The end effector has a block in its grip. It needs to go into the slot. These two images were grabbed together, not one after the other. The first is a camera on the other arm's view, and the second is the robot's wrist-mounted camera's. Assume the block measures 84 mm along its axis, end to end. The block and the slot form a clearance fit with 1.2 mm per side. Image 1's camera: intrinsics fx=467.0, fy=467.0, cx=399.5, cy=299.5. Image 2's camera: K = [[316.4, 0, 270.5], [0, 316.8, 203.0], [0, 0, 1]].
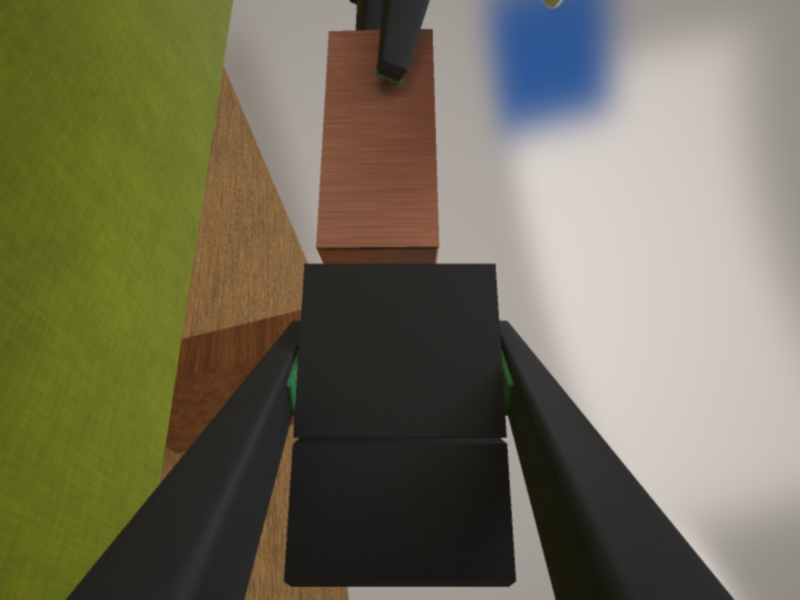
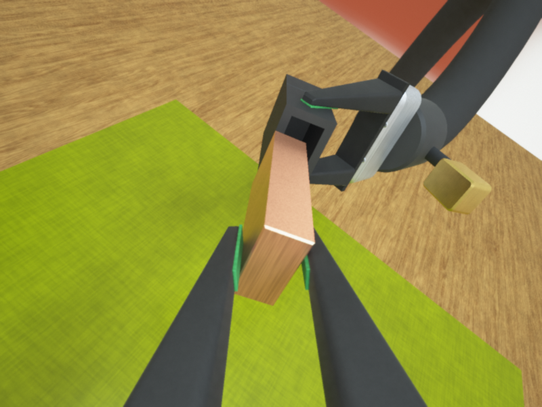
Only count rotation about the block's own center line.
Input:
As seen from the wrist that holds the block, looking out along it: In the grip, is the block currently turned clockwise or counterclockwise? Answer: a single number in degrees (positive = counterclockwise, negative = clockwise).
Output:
-23
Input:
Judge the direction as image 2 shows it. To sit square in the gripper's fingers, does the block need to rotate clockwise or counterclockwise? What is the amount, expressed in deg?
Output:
23° counterclockwise
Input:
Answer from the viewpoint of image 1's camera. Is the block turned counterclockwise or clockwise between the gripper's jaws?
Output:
Counterclockwise
